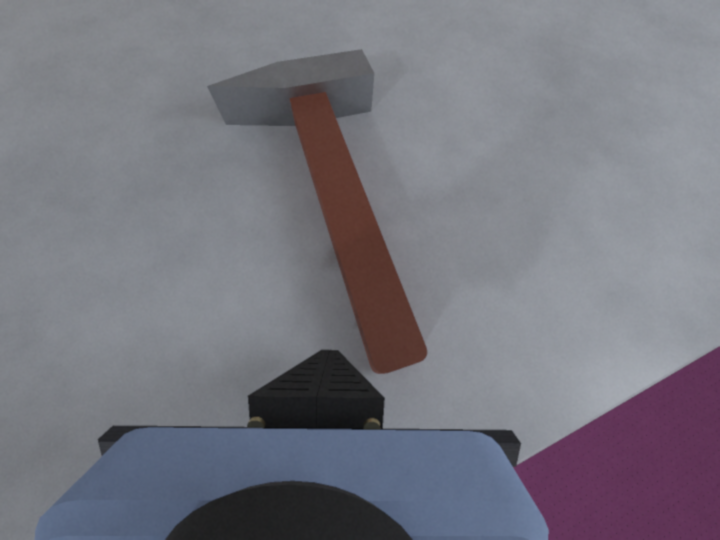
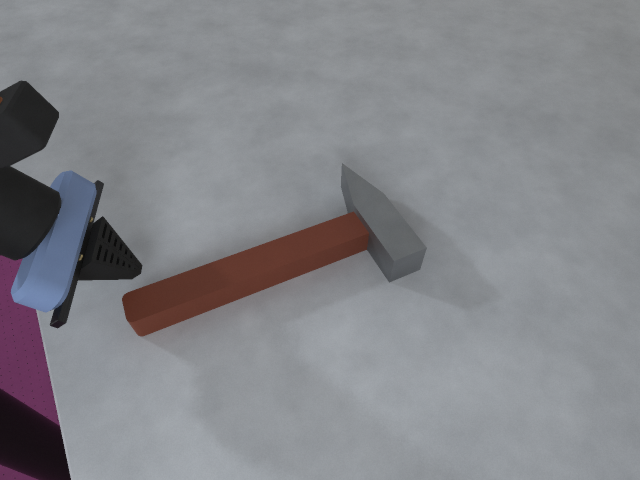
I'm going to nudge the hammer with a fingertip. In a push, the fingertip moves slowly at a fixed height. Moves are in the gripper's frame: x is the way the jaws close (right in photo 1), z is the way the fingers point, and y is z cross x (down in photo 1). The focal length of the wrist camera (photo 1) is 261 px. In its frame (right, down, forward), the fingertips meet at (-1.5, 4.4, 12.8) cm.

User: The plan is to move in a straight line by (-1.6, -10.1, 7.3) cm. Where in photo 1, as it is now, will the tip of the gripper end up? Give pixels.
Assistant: (317, 163)

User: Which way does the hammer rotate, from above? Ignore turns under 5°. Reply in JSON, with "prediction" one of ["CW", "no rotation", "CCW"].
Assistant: {"prediction": "CCW"}

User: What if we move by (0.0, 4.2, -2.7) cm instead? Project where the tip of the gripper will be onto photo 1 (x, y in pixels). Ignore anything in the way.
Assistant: (323, 482)

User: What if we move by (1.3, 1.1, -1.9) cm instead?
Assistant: (356, 409)

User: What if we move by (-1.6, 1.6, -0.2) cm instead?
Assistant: (297, 391)

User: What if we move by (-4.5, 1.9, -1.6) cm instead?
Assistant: (223, 418)
